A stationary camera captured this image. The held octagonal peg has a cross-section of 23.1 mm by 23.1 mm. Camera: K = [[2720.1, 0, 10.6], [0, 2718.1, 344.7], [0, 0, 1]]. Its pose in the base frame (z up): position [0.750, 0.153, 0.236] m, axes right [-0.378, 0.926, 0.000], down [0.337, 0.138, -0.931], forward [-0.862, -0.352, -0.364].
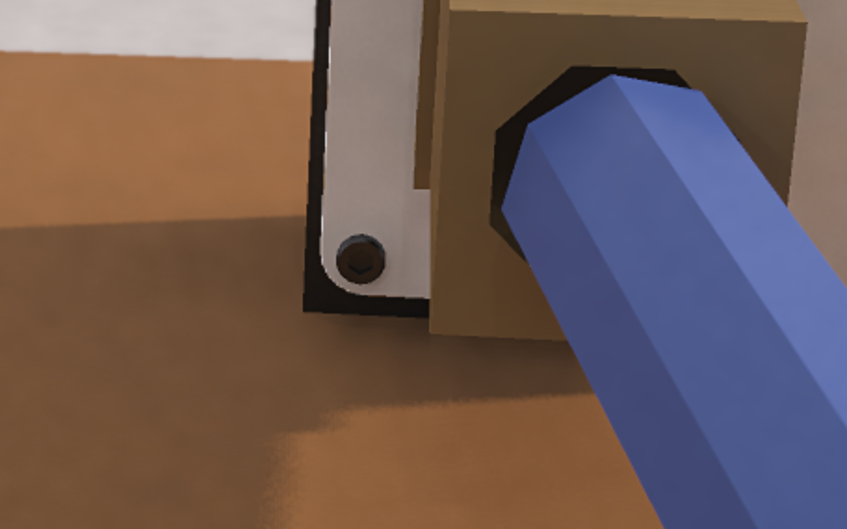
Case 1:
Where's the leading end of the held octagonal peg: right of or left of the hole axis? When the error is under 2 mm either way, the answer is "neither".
neither
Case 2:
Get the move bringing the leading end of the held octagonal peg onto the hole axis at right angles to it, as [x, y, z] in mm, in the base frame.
[0.1, -0.3, -1.0]
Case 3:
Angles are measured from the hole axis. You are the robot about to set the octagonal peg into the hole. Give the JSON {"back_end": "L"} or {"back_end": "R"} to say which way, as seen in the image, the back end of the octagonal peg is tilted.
{"back_end": "R"}
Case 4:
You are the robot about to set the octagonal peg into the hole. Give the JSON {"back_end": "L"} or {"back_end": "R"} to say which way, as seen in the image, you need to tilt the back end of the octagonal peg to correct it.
{"back_end": "L"}
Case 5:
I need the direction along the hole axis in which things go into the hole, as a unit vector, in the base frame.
[-0.97, -0.24, 0.00]
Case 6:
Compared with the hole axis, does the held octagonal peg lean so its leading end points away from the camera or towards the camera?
towards
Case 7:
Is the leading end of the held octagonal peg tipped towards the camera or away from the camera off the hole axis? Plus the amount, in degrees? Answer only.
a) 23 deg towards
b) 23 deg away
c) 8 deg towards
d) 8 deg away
c
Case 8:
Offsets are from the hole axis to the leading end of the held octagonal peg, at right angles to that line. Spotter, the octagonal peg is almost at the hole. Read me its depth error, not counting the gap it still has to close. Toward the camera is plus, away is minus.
+0.9 mm
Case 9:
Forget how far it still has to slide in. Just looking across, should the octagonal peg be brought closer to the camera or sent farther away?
farther away
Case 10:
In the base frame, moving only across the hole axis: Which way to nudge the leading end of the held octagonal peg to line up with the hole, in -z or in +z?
-z
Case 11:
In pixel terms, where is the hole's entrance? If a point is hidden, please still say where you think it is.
(613, 182)
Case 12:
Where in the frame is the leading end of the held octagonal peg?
(618, 181)
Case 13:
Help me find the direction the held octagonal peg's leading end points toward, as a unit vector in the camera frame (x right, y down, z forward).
[-0.05, -0.45, 0.89]
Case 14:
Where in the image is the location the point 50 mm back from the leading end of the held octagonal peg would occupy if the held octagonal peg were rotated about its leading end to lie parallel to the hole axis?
(656, 358)
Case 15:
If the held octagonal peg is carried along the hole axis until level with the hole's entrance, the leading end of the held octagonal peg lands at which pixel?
(617, 174)
